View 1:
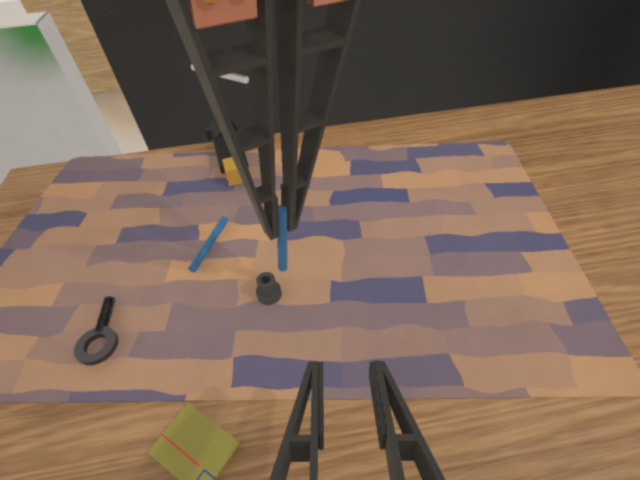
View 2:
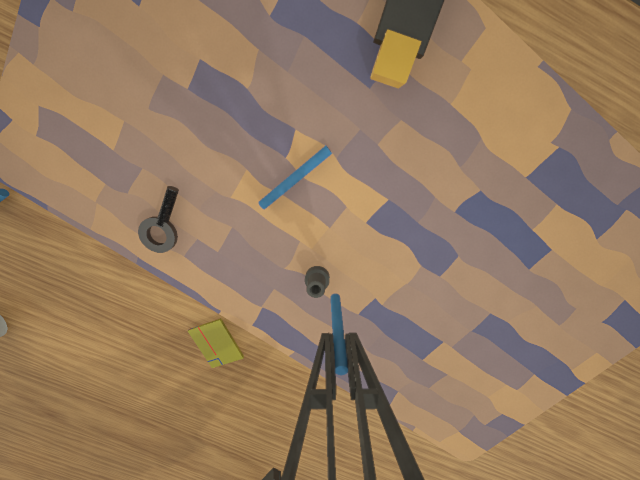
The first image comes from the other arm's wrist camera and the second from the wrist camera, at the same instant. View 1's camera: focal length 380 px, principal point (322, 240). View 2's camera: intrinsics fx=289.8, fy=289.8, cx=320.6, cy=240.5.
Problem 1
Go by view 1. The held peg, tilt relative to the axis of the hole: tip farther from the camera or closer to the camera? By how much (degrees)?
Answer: 4 degrees farther
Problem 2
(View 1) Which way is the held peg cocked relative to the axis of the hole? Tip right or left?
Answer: Left
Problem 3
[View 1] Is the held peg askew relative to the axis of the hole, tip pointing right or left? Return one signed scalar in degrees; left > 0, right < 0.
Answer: 5
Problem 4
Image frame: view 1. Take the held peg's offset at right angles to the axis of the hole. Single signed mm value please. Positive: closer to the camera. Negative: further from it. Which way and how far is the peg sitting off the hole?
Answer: -2
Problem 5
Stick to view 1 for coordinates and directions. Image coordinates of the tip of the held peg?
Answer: (282, 267)
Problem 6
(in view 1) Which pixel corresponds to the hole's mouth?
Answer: (265, 278)
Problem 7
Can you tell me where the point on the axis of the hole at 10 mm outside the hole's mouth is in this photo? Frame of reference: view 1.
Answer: (262, 267)
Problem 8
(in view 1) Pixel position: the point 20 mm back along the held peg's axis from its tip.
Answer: (282, 244)
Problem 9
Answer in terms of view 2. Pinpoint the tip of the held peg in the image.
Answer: (335, 297)
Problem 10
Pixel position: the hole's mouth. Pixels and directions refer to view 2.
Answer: (315, 290)
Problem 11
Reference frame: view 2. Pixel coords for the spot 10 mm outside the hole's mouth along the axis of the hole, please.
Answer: (314, 300)
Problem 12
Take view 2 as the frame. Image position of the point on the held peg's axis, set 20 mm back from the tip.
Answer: (337, 324)
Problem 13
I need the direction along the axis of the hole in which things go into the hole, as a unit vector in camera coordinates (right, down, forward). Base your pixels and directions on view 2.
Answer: [0.06, -0.35, 0.94]
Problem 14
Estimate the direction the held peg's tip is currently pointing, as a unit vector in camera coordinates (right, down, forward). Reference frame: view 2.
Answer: [-0.01, -0.44, 0.90]
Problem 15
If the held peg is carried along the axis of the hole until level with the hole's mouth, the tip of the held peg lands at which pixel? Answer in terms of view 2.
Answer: (335, 293)
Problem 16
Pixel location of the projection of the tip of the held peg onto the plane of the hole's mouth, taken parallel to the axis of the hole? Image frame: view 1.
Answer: (283, 271)
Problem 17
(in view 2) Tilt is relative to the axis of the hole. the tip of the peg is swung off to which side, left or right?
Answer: left
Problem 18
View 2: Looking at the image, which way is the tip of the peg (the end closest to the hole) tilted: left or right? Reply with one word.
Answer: left
